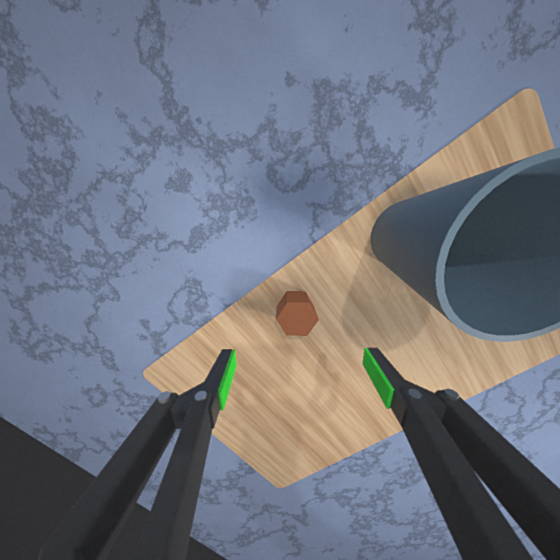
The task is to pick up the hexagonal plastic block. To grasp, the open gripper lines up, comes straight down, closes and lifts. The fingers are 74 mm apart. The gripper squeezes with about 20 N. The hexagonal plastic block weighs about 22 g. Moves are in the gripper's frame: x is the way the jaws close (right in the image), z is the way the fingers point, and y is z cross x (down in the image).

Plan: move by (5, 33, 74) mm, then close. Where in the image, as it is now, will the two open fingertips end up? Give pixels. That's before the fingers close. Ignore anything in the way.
(259, 334) and (335, 333)

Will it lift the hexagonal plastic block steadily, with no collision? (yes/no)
no

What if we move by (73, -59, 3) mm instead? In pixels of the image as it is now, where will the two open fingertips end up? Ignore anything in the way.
(371, 254) and (518, 251)

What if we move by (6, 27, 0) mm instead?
(248, 393) and (367, 391)

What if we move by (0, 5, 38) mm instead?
(247, 329) and (343, 328)

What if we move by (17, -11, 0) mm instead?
(264, 340) and (394, 339)
